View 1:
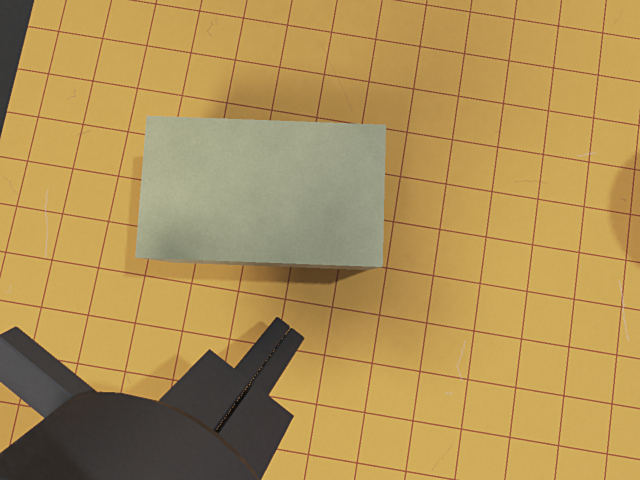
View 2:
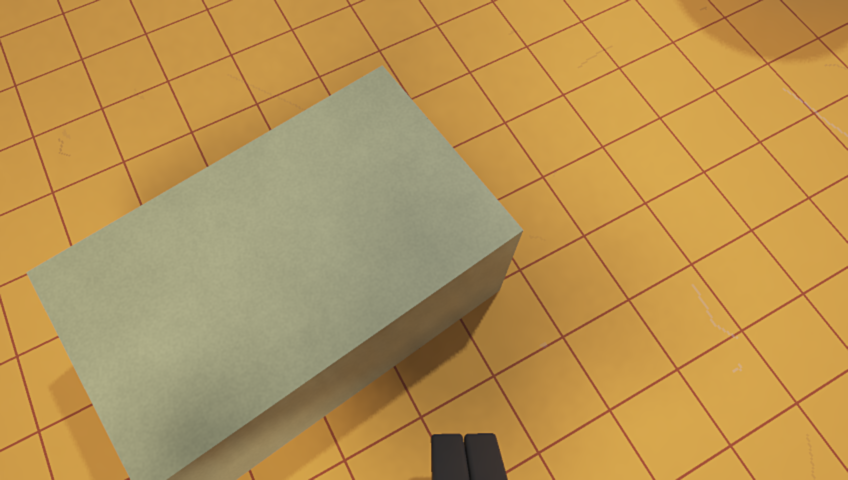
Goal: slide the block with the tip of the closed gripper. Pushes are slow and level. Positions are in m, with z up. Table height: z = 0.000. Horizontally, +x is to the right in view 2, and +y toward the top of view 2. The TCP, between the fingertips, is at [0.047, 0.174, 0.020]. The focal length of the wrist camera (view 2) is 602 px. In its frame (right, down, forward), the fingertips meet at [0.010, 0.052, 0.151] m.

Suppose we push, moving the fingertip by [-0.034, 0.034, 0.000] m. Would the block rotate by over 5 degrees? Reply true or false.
false

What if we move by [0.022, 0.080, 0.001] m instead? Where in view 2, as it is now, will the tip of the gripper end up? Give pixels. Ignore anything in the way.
[530, 166]

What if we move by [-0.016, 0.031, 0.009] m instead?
[399, 319]

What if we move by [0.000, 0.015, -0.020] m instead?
[457, 398]

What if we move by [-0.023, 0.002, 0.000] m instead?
[372, 441]

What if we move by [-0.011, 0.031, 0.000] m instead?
[418, 326]

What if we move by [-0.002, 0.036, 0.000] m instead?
[454, 309]
